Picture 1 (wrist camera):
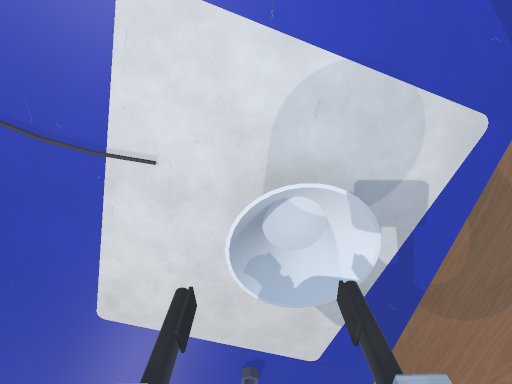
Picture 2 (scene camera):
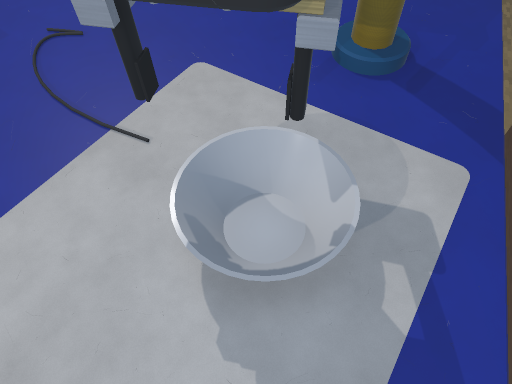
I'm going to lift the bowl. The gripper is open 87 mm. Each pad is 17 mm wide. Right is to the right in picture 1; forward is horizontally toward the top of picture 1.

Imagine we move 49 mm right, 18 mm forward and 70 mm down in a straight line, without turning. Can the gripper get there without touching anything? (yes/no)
no
